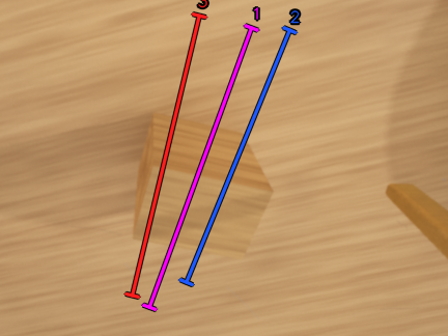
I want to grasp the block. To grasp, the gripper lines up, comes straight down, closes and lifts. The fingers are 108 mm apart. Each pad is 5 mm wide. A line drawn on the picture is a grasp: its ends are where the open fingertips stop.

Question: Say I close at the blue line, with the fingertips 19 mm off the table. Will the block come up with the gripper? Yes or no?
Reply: Yes
